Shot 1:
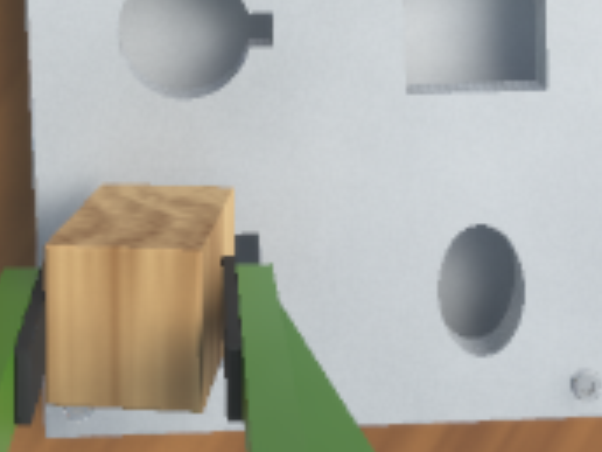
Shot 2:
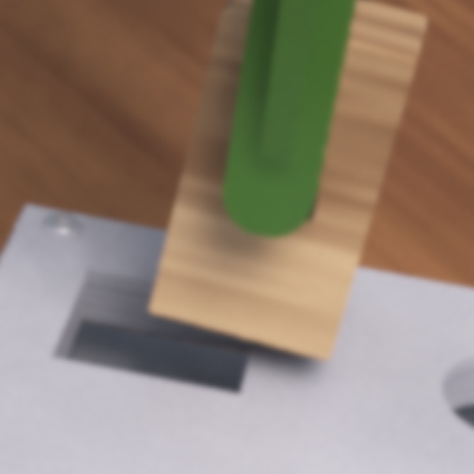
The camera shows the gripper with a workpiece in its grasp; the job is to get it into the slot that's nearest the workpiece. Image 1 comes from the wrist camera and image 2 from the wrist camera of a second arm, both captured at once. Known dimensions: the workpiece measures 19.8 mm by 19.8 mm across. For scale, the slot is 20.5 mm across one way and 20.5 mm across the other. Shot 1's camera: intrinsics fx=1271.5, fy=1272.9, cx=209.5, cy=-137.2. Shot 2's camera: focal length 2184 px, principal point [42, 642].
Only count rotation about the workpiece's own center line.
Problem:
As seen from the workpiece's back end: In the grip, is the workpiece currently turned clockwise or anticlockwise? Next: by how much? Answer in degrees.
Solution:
0 degrees

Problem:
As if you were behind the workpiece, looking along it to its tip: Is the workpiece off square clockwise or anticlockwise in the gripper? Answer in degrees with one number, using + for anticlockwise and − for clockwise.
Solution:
0

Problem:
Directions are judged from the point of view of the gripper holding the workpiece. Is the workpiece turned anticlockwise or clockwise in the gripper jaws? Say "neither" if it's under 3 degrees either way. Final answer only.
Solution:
neither

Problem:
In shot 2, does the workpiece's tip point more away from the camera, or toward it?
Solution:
away
